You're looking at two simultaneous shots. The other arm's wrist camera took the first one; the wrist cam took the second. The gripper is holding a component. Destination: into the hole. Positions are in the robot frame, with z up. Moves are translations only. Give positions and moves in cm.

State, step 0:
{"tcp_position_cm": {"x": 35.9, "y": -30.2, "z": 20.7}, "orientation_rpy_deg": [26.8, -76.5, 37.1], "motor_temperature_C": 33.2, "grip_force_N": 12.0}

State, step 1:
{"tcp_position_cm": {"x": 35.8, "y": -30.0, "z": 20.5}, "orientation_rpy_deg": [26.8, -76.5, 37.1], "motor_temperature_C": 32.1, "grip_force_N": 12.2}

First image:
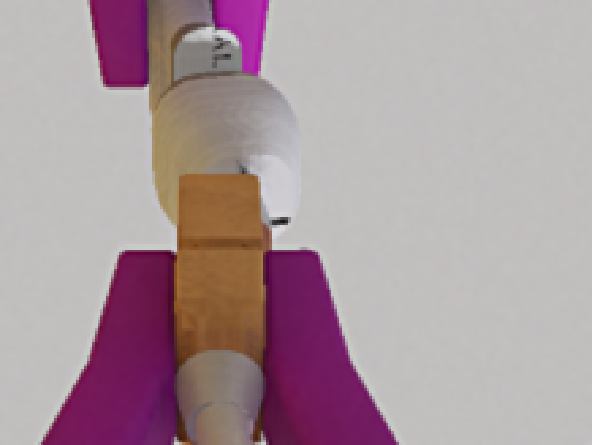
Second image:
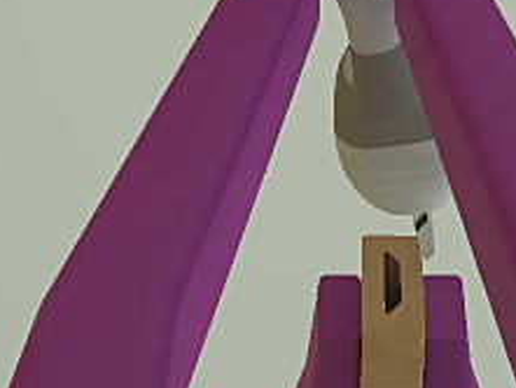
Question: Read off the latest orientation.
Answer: [26.8, -76.5, 37.1]
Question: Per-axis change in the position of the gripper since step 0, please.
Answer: {"x": -0.1, "y": 0.2, "z": -0.2}
